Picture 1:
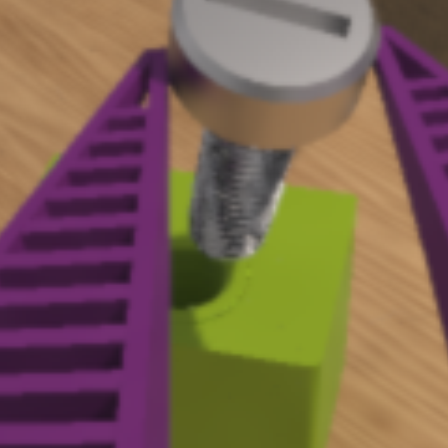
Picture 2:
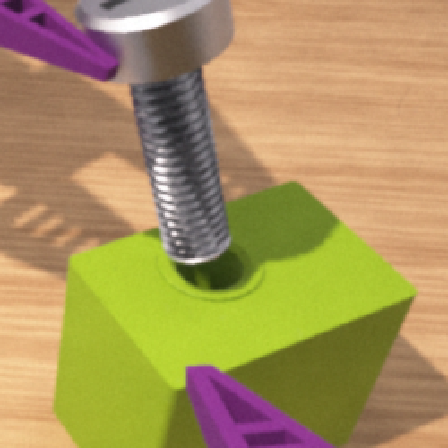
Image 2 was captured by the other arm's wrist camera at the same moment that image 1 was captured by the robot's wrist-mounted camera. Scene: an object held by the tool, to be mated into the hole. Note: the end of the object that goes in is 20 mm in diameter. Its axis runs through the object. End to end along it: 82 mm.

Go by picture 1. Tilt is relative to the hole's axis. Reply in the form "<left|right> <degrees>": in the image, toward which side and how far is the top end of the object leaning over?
right 7.2
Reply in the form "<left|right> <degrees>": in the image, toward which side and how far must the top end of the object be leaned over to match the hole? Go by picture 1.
left 7.2
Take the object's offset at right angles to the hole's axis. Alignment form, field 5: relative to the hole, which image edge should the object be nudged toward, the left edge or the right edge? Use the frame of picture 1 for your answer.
Left edge
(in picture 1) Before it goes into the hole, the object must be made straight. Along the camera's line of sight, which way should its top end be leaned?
Away from the camera
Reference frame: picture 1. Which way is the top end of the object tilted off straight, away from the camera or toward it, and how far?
Toward the camera, 17.3 degrees
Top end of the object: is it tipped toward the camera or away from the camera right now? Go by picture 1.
toward
